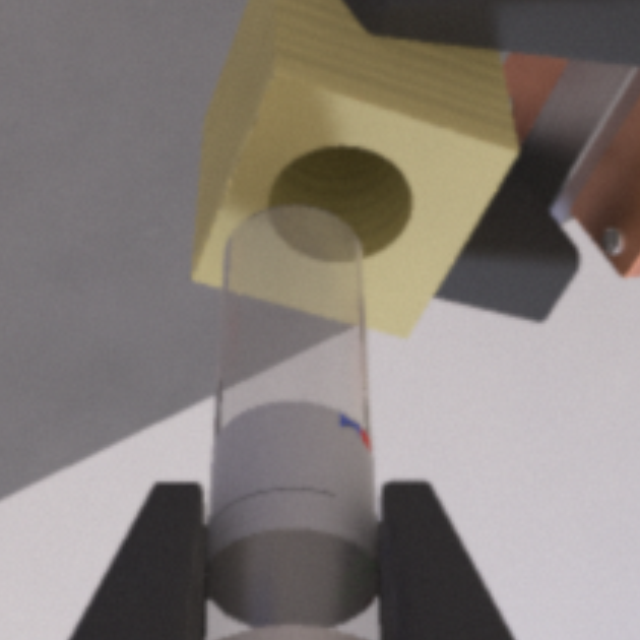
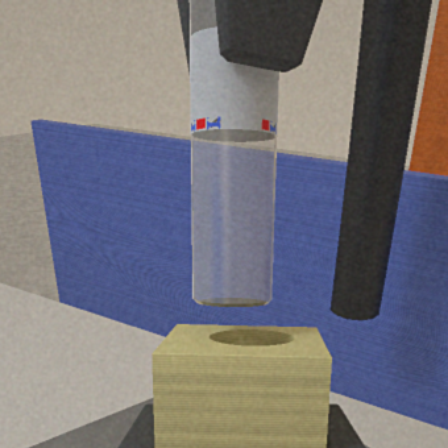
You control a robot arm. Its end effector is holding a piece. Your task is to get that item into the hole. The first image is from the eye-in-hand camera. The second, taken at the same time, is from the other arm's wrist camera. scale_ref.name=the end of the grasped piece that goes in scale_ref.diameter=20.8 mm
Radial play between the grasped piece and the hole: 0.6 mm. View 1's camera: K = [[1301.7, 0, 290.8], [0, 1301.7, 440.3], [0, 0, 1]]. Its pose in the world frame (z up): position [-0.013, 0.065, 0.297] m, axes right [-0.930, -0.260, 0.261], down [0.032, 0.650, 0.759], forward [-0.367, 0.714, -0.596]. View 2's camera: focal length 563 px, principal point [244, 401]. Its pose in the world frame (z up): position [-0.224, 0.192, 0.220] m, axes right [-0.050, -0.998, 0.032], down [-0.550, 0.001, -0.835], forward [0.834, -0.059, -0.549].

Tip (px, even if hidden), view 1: [293, 256]
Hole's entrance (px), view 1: [340, 206]
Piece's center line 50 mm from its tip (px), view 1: [292, 518]
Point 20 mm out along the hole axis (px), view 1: [343, 293]
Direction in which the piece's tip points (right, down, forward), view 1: [0.00, -0.74, 0.67]
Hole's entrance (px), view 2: [251, 337]
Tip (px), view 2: [232, 302]
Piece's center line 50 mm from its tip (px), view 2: [234, 89]
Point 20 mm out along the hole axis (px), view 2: [253, 257]
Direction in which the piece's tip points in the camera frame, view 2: [-0.02, 0.95, 0.30]
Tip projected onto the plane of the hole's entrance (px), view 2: [231, 332]
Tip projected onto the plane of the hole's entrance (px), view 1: [293, 222]
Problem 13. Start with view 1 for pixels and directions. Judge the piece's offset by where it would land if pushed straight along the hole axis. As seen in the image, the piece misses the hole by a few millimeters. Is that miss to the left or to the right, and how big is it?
To the left, 7.2 mm
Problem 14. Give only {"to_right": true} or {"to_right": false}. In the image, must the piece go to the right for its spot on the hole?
{"to_right": true}
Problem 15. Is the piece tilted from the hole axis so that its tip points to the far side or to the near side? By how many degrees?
0°
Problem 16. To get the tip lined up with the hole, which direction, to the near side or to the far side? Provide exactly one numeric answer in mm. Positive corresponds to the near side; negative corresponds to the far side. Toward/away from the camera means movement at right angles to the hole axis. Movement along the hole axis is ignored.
3.0
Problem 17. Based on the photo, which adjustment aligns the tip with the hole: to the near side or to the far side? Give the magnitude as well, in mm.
Near side, 3.0 mm
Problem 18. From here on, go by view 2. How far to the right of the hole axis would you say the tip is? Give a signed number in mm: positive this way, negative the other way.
-5.2
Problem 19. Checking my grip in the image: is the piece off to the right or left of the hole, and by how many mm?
Left, 5.2 mm
